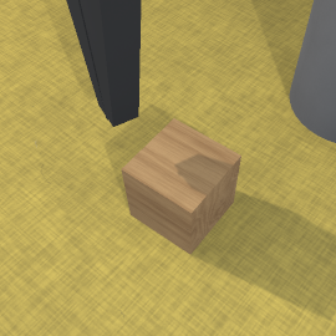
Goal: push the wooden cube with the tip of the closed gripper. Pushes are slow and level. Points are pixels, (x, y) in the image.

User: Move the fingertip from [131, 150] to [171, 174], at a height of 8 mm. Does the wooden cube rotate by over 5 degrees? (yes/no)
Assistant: yes
